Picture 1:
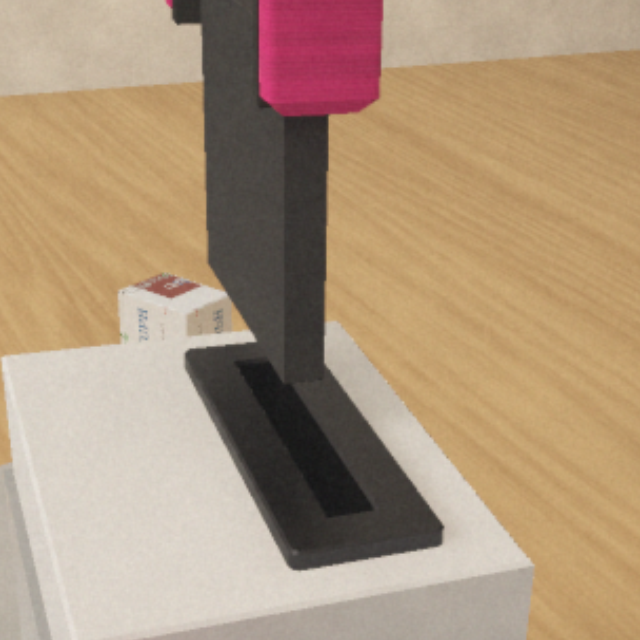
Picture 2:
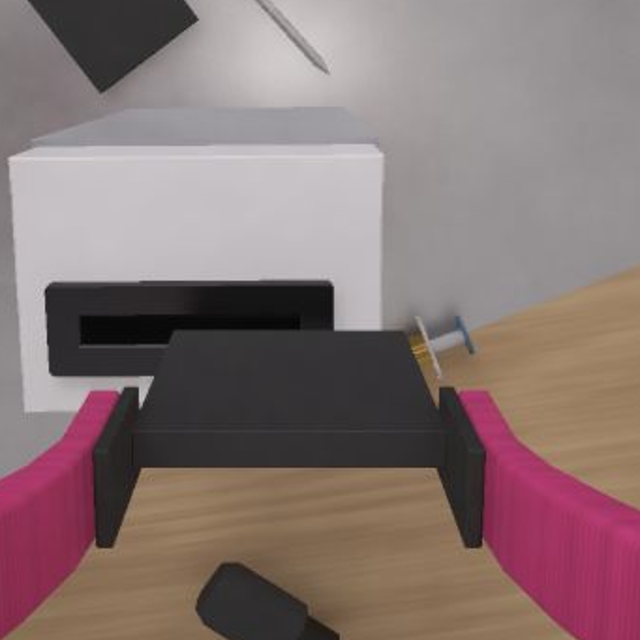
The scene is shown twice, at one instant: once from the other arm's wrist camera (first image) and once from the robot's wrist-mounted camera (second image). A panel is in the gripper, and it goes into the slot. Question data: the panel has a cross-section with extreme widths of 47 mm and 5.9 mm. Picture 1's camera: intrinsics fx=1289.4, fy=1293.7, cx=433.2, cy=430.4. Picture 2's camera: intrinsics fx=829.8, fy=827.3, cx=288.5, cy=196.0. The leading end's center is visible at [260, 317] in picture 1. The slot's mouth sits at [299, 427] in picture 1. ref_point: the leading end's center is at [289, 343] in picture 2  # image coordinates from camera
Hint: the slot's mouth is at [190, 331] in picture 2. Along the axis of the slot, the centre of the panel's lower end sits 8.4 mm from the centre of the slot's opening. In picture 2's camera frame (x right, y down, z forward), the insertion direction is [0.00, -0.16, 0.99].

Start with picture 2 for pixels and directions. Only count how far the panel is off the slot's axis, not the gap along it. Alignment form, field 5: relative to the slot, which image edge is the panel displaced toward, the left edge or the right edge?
Right edge
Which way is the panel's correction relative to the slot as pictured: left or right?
Left
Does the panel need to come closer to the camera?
No.
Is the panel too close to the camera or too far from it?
Too close
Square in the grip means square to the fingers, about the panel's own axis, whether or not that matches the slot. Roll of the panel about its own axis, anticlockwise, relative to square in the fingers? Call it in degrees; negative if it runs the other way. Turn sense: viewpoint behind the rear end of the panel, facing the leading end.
0
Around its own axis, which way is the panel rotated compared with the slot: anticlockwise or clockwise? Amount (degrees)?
0 deg
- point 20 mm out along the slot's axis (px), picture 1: [301, 299]
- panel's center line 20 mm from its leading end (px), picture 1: [259, 192]
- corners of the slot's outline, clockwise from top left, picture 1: [236, 362], [275, 357], [375, 507], [329, 515]
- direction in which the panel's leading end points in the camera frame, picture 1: [-0.06, 0.88, 0.47]
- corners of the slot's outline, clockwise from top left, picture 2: [78, 317], [300, 315], [300, 344], [80, 346]
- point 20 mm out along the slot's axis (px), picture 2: [178, 364]
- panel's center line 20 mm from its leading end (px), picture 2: [289, 380]
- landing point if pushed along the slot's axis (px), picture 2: [288, 330]
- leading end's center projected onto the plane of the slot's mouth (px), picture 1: [260, 366]
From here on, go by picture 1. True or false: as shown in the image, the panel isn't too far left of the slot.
False
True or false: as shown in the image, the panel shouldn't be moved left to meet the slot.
True
